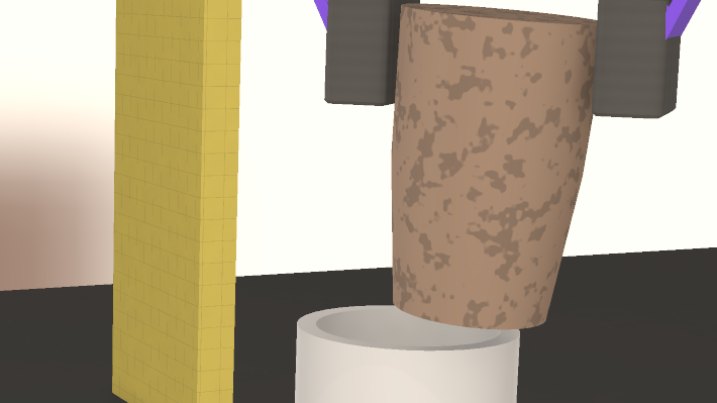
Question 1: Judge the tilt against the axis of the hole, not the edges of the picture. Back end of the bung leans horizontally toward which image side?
Right

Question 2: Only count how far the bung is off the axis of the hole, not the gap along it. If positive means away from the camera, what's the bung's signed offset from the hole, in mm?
-10.5 mm

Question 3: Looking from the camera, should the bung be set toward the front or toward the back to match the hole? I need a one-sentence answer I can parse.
It should be set toward the back.

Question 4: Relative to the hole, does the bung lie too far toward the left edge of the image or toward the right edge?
It lies too far toward the right edge.

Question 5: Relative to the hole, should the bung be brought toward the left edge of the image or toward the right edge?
It should be brought toward the left edge.

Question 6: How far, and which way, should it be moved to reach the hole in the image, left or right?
9.4 mm left

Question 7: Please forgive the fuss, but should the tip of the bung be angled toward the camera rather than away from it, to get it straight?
Yes
